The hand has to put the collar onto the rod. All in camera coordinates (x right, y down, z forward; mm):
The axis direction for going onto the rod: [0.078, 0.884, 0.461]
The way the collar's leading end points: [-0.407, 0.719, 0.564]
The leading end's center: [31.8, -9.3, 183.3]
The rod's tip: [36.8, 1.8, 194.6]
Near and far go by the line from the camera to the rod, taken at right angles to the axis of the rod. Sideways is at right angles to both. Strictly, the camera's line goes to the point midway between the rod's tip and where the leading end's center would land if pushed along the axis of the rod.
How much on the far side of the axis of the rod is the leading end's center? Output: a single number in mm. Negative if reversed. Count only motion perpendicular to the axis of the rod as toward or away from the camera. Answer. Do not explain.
-5.4

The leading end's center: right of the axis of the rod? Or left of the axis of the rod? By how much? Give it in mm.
left, 3.0 mm

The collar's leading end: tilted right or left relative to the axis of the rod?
left

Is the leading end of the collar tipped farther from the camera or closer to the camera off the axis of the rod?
farther
